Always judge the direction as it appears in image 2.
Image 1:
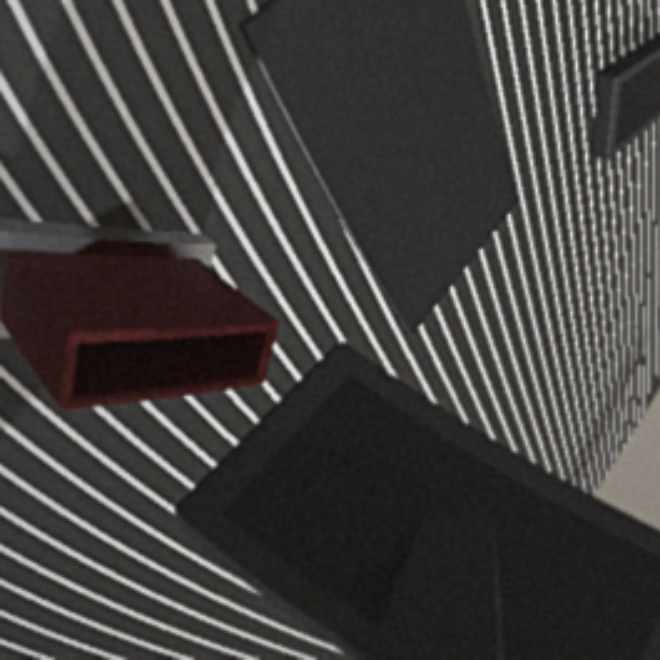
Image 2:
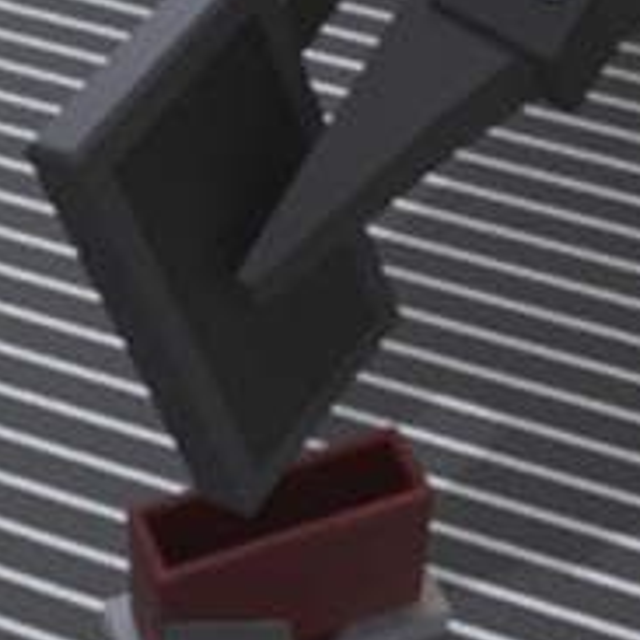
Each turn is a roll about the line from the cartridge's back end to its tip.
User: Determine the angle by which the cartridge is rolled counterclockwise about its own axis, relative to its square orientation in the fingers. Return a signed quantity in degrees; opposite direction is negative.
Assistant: 3
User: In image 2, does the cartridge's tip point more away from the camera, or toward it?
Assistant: away
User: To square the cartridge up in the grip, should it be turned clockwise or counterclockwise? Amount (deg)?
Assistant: 3 degrees clockwise
